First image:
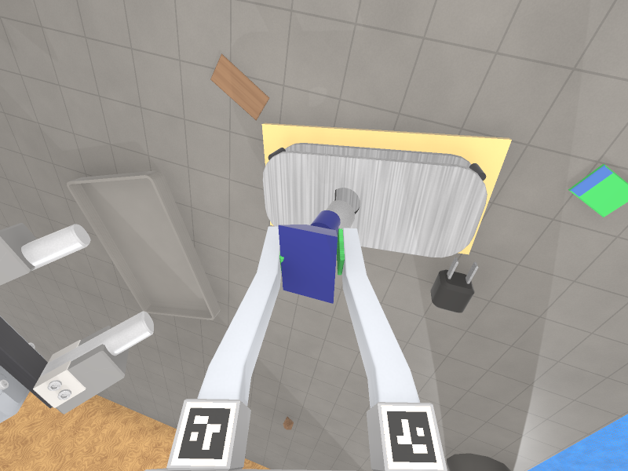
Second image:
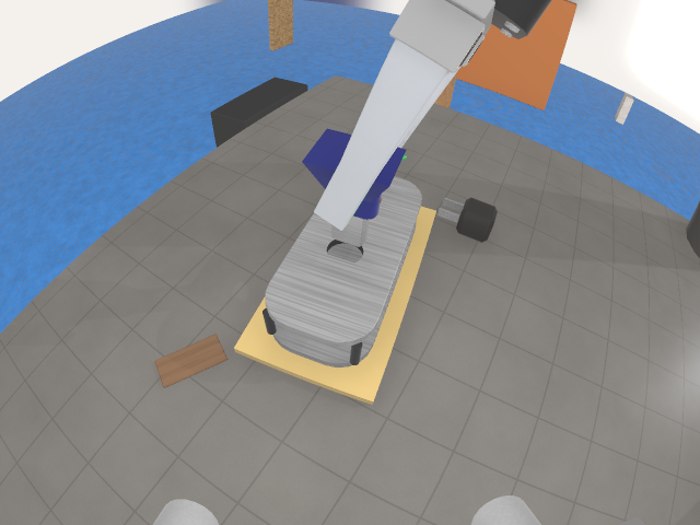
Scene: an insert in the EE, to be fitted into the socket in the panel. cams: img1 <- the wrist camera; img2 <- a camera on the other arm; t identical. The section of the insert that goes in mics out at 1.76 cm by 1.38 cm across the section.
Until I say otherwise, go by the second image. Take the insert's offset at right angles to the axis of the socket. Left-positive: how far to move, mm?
1.7 mm
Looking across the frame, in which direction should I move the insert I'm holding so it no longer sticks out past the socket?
To the left.
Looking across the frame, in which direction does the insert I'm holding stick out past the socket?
To the right.
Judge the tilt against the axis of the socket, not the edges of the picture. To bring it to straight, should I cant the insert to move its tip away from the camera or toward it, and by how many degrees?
Tip toward the camera, 5.1°
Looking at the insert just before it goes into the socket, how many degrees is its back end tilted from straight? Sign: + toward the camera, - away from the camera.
+5.1°
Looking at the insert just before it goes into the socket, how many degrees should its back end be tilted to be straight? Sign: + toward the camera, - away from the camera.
-5.1°
